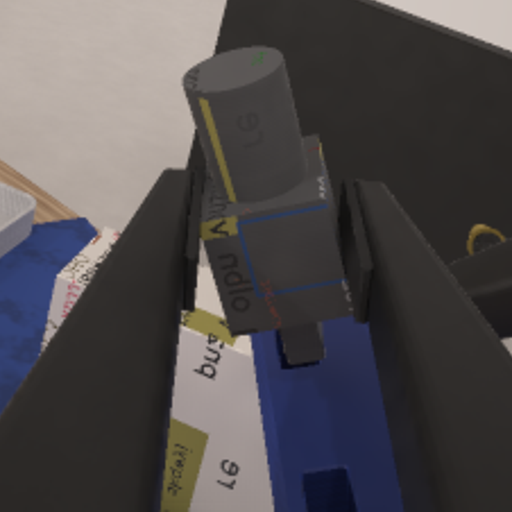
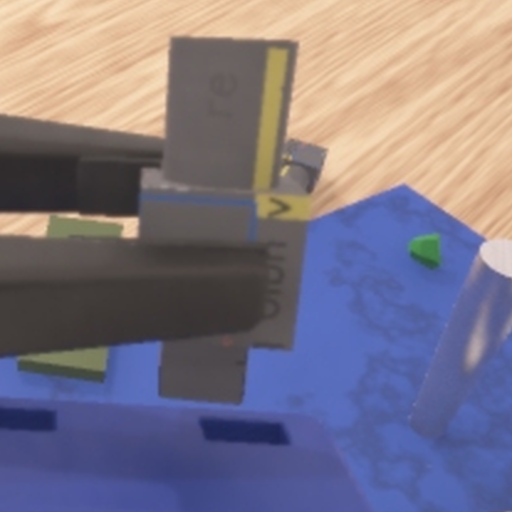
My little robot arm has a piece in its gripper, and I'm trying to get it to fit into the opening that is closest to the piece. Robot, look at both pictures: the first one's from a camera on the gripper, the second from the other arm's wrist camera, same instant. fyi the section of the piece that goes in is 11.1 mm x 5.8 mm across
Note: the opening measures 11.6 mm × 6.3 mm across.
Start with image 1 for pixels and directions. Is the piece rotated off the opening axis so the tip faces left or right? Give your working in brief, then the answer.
Tip at (305, 338)
30 mm back along its center line: (259, 169)
If it were straight, that would be at (283, 163)
The difference has a component of 24.2 px left
At about 6.75 px/mm, that's 24.2 / 6.75 = 3.6 mm
Its rear end leans asin(3.6 / 30) = 7° that way, so its tip points right
So: right

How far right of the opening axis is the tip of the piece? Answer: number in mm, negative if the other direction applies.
1.7

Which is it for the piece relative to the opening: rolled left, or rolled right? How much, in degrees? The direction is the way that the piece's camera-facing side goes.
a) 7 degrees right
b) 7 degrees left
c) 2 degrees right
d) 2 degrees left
b

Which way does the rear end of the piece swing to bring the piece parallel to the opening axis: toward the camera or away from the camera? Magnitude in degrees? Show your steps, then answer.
If it were straight, the piece would be seen about 52° from end-on
It's seen about 52° from end-on
Its rear end leans 52 - 52 = 0°
So: 0 degrees

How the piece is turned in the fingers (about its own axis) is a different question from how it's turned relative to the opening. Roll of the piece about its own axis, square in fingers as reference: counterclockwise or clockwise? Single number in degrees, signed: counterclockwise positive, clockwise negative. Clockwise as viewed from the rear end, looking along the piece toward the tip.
-2

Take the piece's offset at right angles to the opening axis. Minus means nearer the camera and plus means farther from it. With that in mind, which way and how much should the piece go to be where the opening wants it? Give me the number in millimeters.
+6.9 mm

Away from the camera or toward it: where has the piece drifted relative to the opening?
Toward it

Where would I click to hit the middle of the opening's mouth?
(295, 342)

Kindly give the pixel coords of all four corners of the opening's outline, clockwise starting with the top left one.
(273, 322), (308, 317), (320, 363), (281, 368)

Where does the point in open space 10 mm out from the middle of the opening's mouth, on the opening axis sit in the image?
(288, 289)

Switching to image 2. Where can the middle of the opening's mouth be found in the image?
(244, 430)

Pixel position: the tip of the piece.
(199, 394)

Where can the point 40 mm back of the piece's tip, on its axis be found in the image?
(228, 91)

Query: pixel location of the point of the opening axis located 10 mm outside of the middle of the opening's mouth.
(253, 364)

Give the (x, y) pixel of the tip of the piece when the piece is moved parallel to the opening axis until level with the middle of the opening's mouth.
(194, 431)

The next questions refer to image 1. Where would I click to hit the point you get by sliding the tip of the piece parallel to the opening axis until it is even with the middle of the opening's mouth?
(309, 370)
